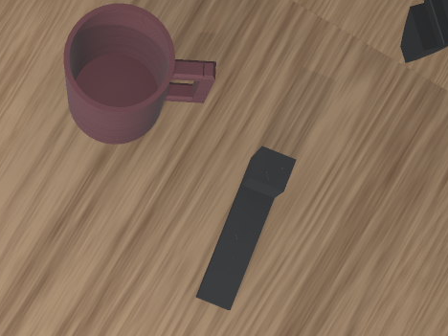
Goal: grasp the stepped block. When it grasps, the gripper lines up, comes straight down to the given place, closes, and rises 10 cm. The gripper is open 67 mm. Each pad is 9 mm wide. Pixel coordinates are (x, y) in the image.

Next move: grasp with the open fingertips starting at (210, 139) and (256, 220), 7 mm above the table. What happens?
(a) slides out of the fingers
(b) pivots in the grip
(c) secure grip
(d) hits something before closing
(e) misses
d
